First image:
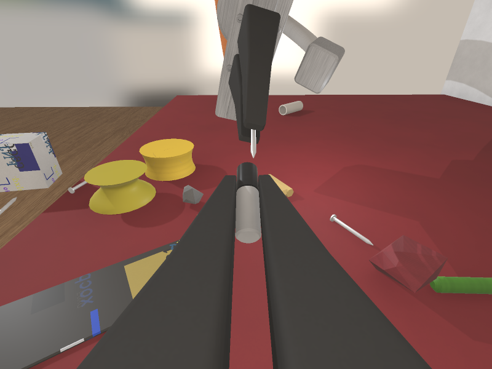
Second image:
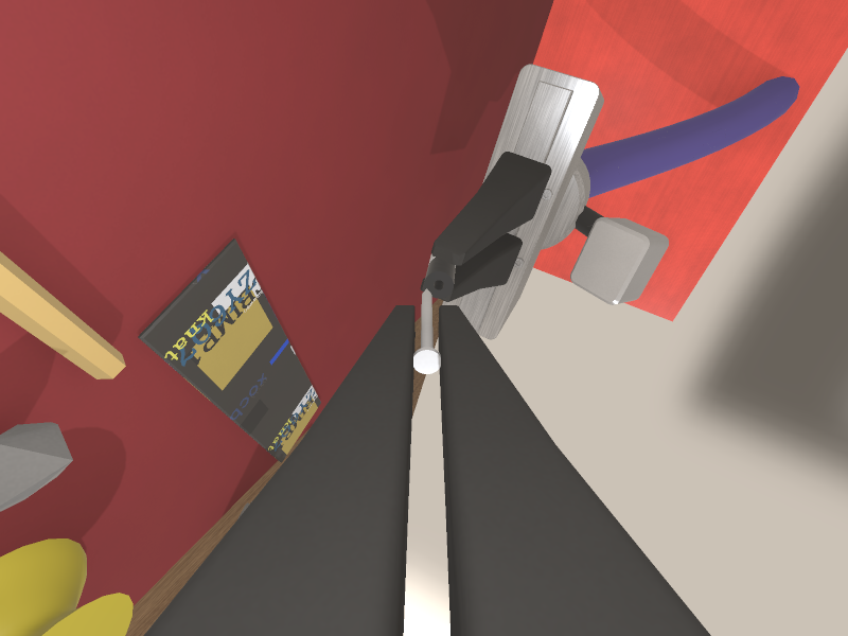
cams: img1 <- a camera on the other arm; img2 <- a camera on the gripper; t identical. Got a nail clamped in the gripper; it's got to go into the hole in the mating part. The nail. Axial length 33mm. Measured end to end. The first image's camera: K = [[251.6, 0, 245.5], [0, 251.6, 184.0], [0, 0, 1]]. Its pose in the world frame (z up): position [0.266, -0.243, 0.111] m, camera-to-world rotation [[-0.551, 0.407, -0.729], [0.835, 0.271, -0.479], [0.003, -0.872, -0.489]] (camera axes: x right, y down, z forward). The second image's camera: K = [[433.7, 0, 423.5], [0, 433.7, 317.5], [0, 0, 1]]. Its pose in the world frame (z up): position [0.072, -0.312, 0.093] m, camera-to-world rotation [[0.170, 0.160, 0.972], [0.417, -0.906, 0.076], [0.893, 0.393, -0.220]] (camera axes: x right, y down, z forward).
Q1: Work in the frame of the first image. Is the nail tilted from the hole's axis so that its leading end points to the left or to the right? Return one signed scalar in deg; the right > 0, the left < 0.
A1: -2
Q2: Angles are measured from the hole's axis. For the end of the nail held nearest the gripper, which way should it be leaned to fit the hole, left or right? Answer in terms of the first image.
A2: left
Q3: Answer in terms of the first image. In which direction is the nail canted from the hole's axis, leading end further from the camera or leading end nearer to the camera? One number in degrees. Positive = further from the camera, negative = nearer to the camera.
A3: 5
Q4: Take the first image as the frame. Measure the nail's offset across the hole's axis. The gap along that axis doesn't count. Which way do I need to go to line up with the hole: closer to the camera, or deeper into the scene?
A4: Closer to the camera.
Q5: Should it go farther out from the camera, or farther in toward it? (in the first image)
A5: Farther in toward the camera, 3 mm.
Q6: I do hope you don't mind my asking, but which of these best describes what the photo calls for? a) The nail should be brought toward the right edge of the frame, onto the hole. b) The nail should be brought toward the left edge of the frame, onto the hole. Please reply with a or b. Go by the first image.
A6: b
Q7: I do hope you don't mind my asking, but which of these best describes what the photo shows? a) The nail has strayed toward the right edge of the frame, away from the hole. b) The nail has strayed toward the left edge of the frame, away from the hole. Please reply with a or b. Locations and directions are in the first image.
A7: a
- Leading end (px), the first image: [253, 157]
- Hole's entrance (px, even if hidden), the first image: [247, 169]
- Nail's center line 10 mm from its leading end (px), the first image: [253, 142]
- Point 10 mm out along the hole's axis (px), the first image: [246, 154]
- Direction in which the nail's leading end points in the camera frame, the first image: [-0.02, 0.78, -0.62]
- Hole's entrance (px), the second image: [438, 285]
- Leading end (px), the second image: [426, 289]
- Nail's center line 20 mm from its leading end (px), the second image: [426, 328]
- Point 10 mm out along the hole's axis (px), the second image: [436, 300]
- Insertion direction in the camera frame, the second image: [0.10, -0.47, 0.88]
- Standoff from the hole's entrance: 11 mm
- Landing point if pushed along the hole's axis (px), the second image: [430, 272]
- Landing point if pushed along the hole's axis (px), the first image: [254, 175]
